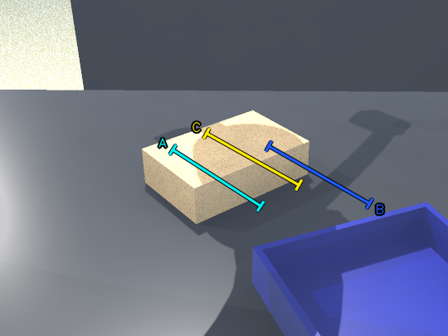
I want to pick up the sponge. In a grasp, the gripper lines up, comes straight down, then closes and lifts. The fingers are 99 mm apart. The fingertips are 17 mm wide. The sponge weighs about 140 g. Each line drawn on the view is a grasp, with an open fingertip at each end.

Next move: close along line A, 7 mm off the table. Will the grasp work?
Yes.
